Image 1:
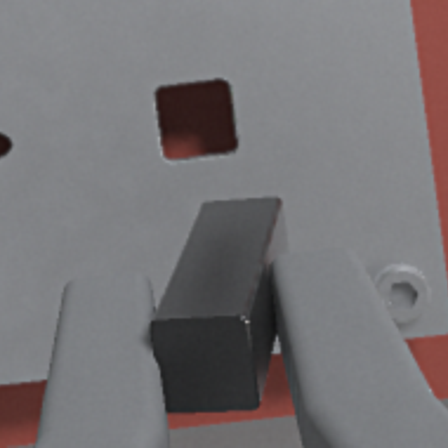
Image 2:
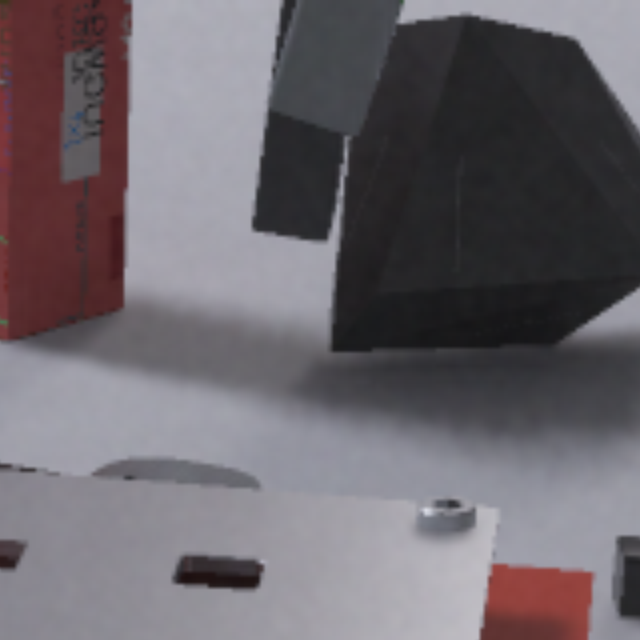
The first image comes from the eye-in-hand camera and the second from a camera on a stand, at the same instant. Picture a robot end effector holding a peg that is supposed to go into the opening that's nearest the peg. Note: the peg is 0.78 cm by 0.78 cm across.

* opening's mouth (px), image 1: (196, 120)
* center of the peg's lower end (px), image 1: (246, 238)
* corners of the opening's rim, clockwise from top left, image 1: (152, 87), (229, 77), (239, 153), (163, 163)
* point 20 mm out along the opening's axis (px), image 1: (203, 149)
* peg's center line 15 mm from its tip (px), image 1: (226, 297)
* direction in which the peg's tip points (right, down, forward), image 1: [0.25, -0.15, 0.96]
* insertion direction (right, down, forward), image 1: [0.08, -0.03, 1.00]
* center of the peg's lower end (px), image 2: (293, 220)
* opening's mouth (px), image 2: (219, 571)
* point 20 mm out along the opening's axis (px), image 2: (226, 387)
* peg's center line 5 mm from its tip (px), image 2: (300, 175)
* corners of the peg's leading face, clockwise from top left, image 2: (260, 197), (336, 209), (327, 244), (250, 231)
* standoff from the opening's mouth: 37.0 mm
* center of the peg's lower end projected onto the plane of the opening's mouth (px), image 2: (276, 567)
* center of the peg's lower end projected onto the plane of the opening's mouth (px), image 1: (224, 167)
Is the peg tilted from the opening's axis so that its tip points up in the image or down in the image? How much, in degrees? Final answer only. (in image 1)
7° up
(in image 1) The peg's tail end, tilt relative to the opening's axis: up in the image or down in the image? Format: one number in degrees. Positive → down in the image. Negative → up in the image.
7
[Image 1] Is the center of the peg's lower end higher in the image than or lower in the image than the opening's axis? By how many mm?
5.4 mm lower
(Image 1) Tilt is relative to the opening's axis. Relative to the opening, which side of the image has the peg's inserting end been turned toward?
Right
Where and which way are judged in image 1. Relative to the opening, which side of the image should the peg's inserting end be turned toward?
Left
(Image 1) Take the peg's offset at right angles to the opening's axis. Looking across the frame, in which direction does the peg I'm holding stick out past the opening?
To the right.
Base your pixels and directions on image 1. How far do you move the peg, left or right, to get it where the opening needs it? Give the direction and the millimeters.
3.3 mm left
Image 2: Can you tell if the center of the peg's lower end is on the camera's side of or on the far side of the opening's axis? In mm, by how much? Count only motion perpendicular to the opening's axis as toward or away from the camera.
1.9 mm to the far side
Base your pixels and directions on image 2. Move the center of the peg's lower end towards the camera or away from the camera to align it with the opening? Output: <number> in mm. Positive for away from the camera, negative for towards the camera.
-1.9
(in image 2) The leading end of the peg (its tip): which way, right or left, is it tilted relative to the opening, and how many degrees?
Left, 5°
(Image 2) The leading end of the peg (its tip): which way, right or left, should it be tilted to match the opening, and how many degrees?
Right, 5°
